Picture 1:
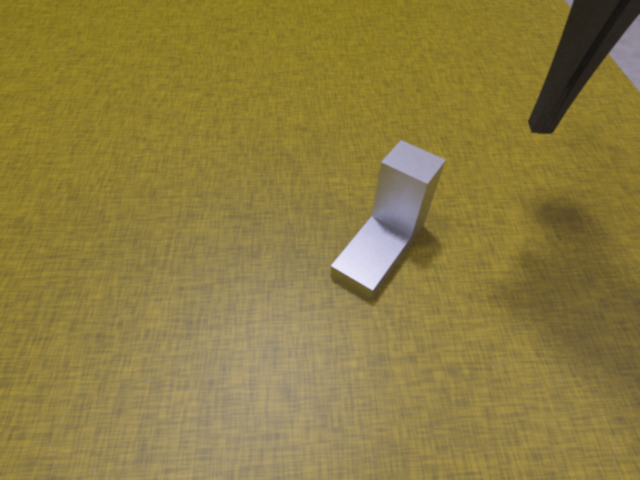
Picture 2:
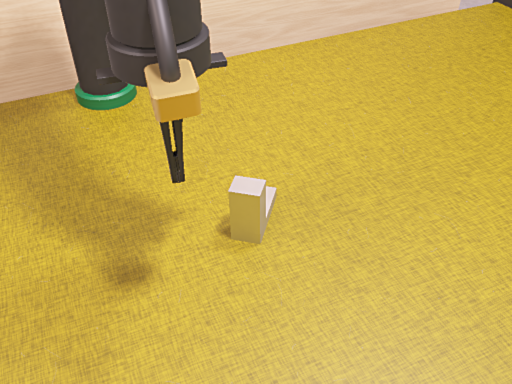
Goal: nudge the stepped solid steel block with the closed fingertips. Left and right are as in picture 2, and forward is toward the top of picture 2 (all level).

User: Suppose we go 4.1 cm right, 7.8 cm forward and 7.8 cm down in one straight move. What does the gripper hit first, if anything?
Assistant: Nothing
